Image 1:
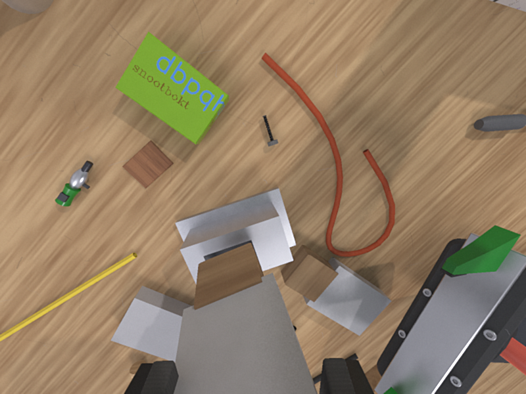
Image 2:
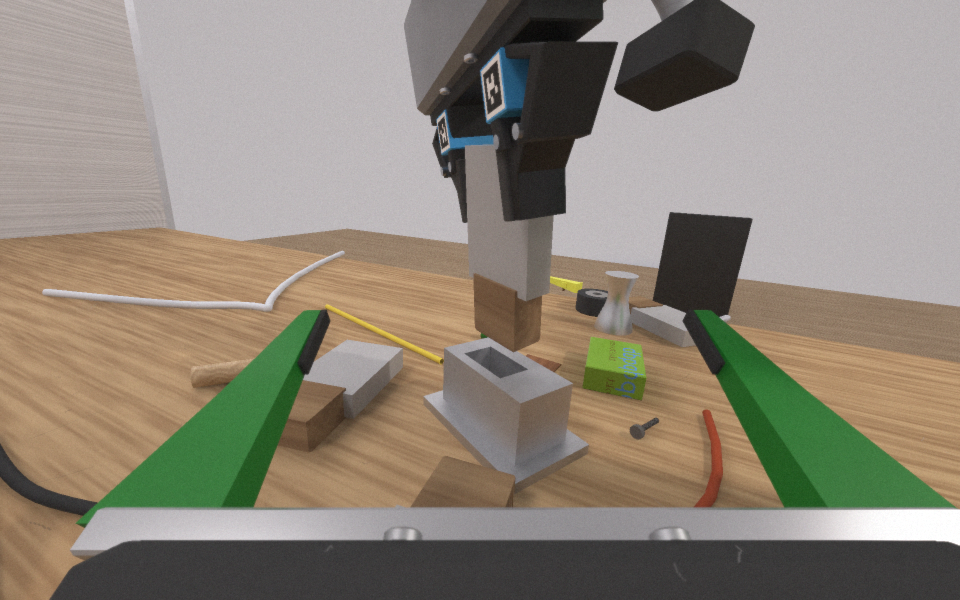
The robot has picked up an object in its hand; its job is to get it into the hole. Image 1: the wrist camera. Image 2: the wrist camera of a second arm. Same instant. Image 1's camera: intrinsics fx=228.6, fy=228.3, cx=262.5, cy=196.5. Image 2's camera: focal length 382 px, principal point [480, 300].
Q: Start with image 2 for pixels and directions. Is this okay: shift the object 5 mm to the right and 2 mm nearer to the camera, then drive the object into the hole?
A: No. That move goes the wrong way. Tilt the object's tail end 3° to the right and 7° further from the camera, pivoting on its tip. Turn it 2° clockwise, as seen from its tail end. Shift the object 5 mm to the left and 2 mm nearer to the camera. Then guide it straight in.
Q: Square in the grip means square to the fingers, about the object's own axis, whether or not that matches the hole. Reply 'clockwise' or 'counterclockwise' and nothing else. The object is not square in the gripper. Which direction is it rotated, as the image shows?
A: counterclockwise
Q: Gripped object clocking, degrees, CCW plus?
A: +17°
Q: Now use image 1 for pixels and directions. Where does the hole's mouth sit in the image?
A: [232, 260]
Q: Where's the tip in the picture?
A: [230, 263]
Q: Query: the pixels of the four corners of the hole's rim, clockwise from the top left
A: [203, 256], [251, 239], [260, 263], [213, 279]
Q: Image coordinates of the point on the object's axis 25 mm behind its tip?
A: [234, 298]
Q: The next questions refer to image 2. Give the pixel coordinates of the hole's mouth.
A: [495, 361]
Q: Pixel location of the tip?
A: [506, 335]
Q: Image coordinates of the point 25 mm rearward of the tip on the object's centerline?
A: [506, 288]
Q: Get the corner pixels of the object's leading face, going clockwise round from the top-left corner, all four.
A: [476, 330], [500, 321], [538, 341], [513, 352]
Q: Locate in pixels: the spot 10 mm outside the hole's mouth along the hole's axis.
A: [496, 342]
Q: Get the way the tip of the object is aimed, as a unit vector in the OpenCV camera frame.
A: [0.02, 0.92, 0.40]
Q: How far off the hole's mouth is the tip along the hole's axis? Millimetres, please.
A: 13 mm
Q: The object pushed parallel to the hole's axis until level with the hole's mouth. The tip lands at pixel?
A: [504, 359]
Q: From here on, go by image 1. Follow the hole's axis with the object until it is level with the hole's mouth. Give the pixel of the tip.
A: [231, 252]
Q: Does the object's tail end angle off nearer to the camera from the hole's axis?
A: no
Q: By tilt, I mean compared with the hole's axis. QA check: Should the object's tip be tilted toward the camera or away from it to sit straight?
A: The tip should be tilted 5° away from the camera.
